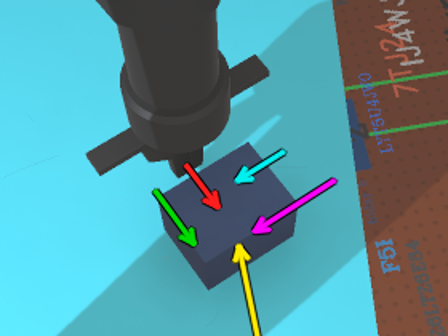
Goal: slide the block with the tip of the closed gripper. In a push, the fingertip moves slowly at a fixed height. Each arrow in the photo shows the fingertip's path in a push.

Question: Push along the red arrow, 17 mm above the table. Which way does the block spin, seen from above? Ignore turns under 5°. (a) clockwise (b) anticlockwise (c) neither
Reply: c
